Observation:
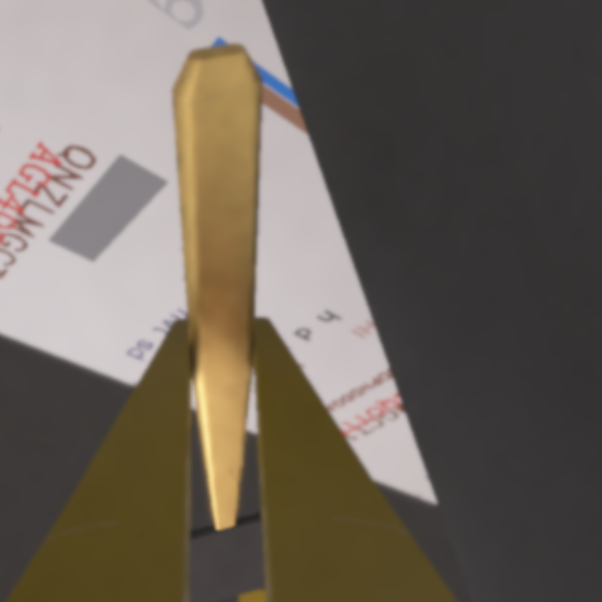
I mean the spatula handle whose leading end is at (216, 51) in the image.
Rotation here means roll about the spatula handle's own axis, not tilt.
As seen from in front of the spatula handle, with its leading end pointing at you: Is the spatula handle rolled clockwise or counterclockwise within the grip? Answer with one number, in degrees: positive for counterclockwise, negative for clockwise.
+16

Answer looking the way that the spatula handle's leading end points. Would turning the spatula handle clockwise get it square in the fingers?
No

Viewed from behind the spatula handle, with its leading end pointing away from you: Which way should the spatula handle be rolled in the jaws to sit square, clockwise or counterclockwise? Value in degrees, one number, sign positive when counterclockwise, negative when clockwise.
+16
